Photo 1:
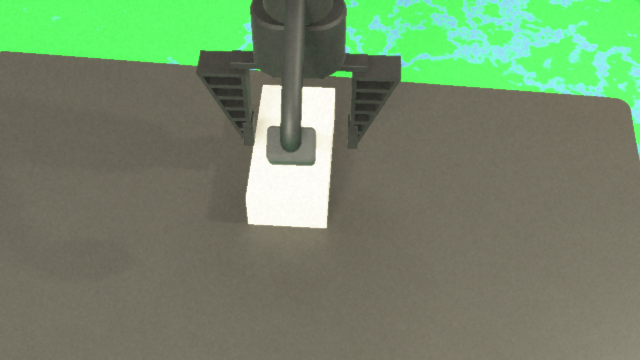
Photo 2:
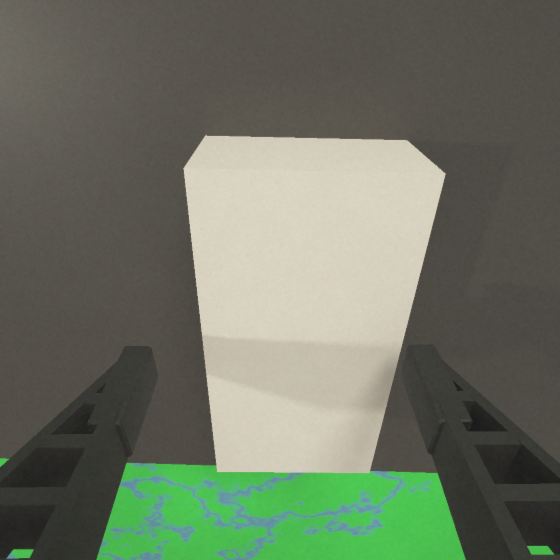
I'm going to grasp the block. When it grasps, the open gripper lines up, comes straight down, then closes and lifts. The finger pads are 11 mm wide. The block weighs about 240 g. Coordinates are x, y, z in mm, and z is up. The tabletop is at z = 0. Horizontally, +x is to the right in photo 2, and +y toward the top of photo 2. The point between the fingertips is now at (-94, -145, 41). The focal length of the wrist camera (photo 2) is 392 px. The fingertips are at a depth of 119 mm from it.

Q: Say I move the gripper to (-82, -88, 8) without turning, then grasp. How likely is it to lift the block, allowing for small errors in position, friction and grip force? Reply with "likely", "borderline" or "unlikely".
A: borderline
